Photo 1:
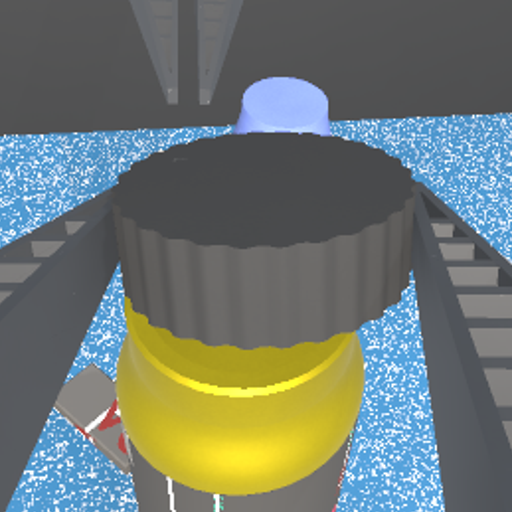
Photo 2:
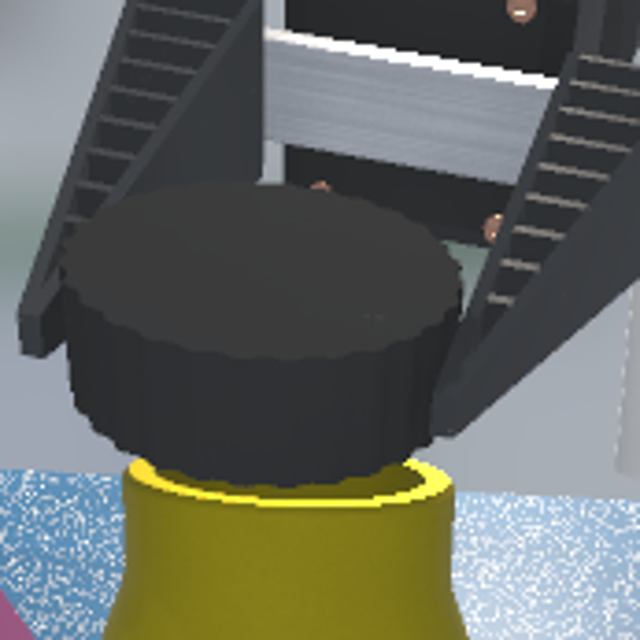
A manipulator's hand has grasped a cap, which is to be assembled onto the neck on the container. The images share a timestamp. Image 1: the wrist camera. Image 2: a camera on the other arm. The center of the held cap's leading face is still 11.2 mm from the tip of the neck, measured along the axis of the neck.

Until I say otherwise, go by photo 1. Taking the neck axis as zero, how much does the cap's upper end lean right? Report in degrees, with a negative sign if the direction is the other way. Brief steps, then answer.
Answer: Lower end at [269, 265]
10 mm back along its center line: [268, 217]
If it were straight, that would be at [272, 228]
The difference has a component of 4.2 px left
At about 5.53 px/mm, that's 4.2 / 5.53 = 0.8 mm
Its upper end leans asin(0.8 / 10) = 5° that way, so its lower end points right
Answer: -5
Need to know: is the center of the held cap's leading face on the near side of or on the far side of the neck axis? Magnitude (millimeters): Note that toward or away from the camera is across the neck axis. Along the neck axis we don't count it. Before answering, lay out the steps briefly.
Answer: Photo 1: lower end at [269, 265], neck at [245, 290]
Photo 2: lower end at [264, 385], neck at [290, 472]
Let g be the gap along the axis, d the offset away from photo 1's camera, and s the offset to the right in photo 1
s ≈ 4.5 mm
In photo 1 it looks 4.7 mm out along the axis: 0.63 g + 0.78 d - 0.02 s = 4.7
In photo 2 it looks 11.7 mm out along the axis: 0.98 g - 0.18 d + 0.04 s = 11.7
Solving: g = 11.2 mm, d = -2.9 mm
Answer: 2.9 mm to the near side
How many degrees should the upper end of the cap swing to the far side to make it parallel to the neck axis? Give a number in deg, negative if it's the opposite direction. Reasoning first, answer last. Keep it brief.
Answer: Lower end at [269, 265]
10 mm back along its center line: [268, 217]
If it were straight, that would be at [272, 228]
The difference has a component of 13.4 px to the far side
At about 3.94 px/mm, that's 13.4 / 3.94 = 3.4 mm
Its upper end leans asin(3.4 / 10) = 20° that way, so its lower end points to the near side
Answer: -20
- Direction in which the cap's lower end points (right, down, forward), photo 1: [-0.01, 0.91, 0.41]
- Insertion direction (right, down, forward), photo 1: [-0.11, 0.72, 0.69]
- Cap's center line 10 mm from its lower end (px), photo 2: [264, 318]
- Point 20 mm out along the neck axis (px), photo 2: [292, 324]
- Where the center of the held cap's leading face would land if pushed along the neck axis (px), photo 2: [264, 466]
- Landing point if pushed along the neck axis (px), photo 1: [267, 302]
